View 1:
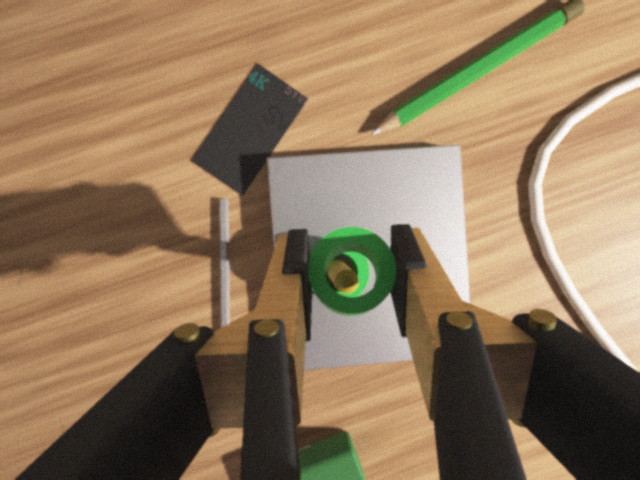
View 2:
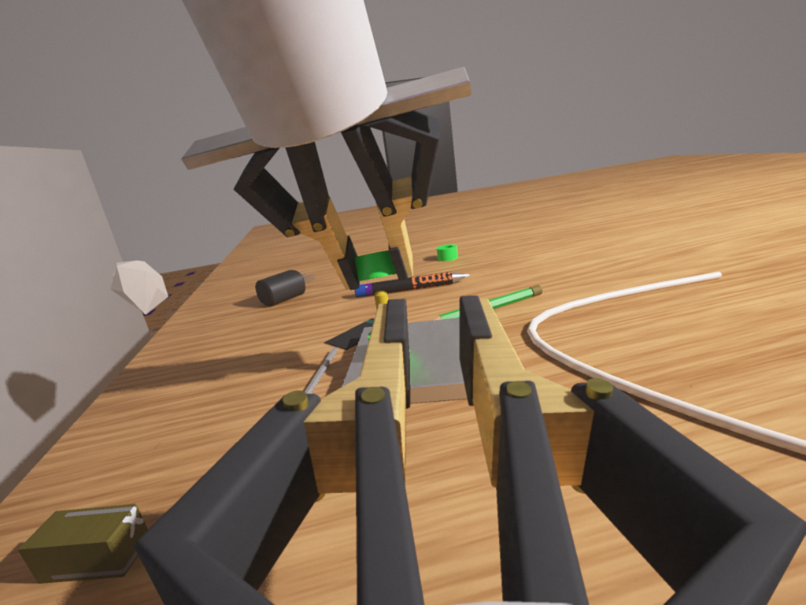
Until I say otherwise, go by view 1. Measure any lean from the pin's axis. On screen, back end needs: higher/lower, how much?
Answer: Lower, 15°
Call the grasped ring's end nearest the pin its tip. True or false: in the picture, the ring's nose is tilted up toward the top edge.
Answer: False
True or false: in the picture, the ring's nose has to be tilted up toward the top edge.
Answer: True
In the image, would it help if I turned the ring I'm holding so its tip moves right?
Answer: No
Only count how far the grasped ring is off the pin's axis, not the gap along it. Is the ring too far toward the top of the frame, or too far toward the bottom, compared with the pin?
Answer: Too far toward the top
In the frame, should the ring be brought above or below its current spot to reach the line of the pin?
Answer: Below
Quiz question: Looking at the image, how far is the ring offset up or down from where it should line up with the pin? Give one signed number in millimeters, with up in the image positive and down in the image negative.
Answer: +2.8 mm
